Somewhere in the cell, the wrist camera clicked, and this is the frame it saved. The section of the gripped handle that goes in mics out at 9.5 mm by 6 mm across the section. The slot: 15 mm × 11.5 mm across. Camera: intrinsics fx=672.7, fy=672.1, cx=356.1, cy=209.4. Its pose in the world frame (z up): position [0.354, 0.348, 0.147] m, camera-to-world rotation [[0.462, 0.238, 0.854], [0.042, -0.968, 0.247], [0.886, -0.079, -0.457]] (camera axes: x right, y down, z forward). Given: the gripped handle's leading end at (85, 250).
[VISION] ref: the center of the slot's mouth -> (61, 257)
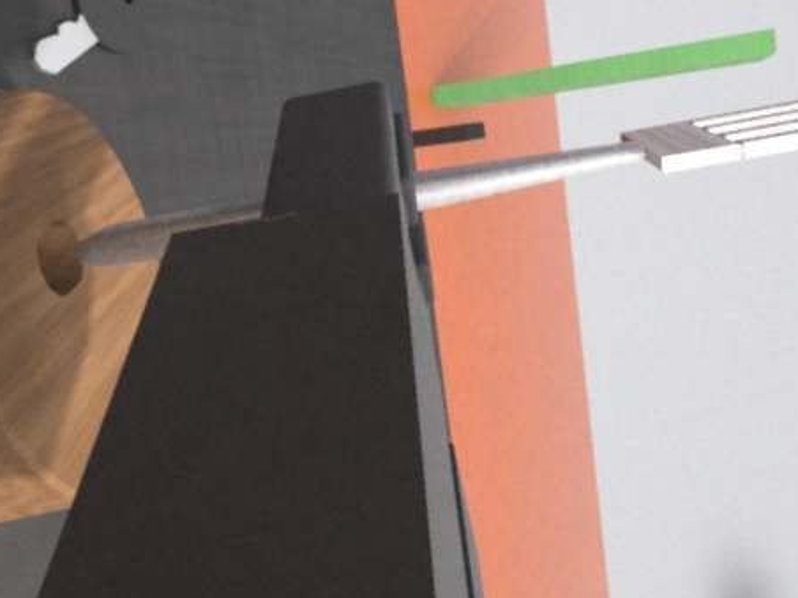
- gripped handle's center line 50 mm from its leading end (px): (386, 196)
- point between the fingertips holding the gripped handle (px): (356, 182)
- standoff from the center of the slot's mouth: 4.1 mm
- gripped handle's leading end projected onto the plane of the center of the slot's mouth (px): (61, 255)
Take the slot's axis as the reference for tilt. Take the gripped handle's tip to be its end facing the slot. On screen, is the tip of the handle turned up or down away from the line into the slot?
up
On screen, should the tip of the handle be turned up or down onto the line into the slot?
down
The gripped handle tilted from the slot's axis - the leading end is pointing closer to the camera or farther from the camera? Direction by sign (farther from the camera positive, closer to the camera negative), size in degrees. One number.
4.5
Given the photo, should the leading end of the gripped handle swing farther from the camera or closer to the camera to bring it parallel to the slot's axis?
closer
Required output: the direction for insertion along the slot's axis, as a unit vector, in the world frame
[-0.36, -0.24, -0.90]
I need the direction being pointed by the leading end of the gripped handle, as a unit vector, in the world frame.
[-0.30, -0.18, -0.94]
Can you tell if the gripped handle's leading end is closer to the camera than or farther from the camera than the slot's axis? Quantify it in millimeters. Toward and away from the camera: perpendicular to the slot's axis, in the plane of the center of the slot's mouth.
closer, 0.1 mm
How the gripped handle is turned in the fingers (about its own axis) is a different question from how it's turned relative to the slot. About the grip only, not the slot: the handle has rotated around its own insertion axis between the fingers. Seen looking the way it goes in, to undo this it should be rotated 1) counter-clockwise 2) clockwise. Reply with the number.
1
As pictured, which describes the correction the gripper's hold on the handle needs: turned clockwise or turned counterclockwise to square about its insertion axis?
It needs to be turned counterclockwise.
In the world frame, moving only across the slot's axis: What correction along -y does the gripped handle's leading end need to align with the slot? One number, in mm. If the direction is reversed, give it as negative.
0.2
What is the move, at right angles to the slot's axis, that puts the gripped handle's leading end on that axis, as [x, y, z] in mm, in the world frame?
[0.2, -0.2, 0.0]
